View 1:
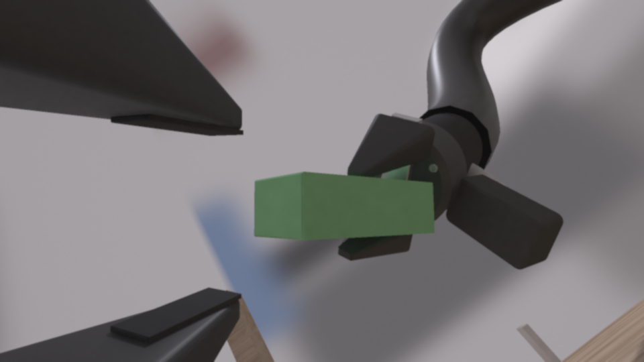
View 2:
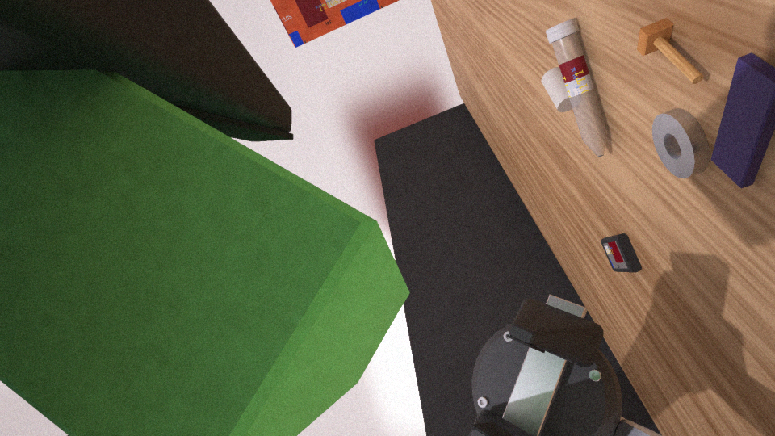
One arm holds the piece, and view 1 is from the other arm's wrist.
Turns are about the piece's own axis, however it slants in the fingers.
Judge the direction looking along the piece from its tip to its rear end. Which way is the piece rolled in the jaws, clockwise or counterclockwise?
counterclockwise

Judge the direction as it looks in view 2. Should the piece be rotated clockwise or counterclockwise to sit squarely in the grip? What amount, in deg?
29° counterclockwise

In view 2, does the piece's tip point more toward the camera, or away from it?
away
